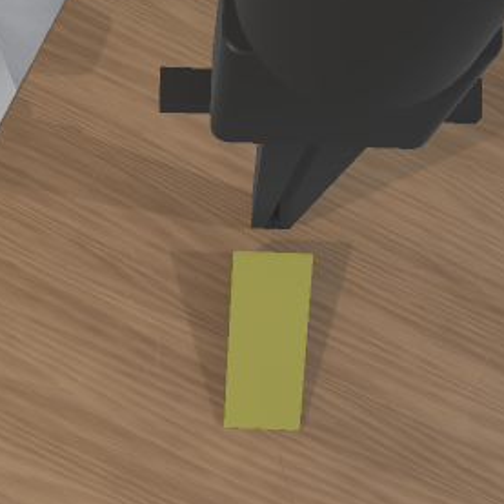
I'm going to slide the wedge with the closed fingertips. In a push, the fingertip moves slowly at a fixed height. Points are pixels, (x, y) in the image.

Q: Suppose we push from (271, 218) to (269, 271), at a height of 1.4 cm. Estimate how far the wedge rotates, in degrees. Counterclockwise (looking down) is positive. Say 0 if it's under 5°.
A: 0
